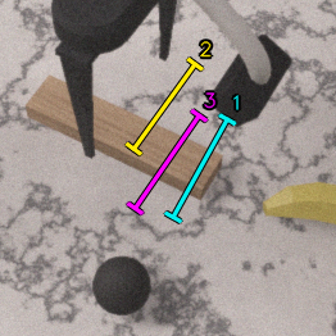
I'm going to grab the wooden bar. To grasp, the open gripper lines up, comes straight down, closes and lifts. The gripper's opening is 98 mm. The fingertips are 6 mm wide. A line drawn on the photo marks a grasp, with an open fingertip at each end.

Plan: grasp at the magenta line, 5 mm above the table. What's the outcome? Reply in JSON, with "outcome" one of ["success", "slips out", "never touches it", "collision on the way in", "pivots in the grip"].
{"outcome": "success"}
